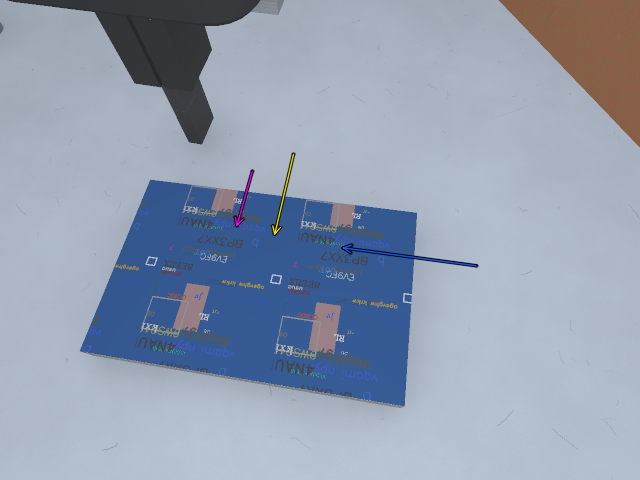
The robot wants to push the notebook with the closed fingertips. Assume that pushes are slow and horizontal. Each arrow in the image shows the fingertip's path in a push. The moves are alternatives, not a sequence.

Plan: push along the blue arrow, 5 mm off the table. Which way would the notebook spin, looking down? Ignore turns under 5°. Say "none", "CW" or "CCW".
CCW

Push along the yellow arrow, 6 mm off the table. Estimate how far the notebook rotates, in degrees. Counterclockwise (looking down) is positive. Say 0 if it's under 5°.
0
